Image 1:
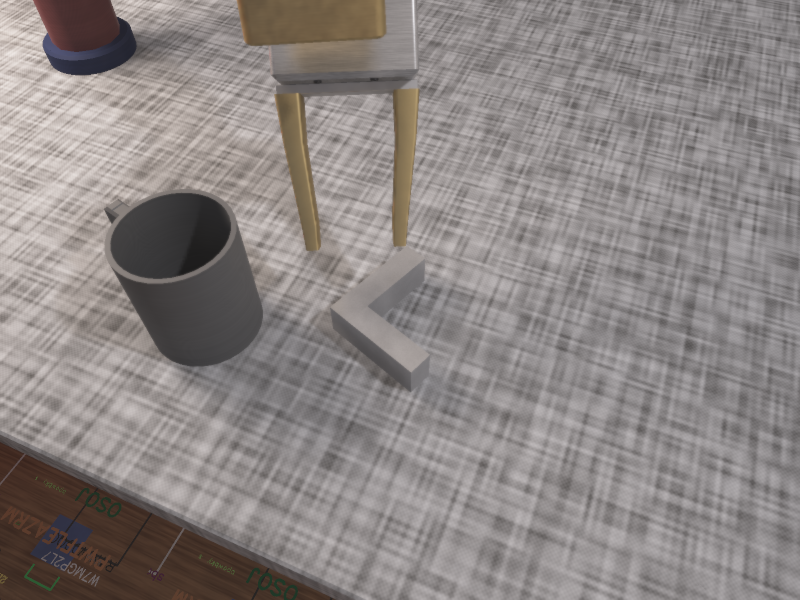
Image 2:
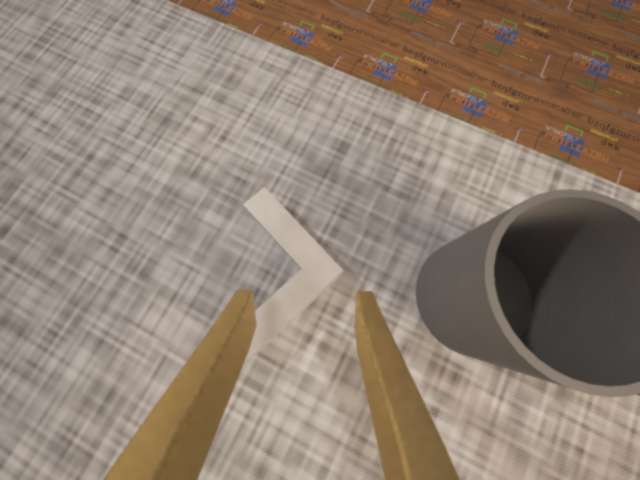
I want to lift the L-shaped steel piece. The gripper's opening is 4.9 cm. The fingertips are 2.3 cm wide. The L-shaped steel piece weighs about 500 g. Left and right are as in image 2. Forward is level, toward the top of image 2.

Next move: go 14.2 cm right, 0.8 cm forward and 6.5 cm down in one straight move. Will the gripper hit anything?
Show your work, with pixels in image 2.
Path of the gripper's tip: (304, 309) to (513, 299)
Height above the table: 6.0 cm to -0.5 cm
After 4.5 cm, a finger hits the mug at (463, 317).
Answer: Yes
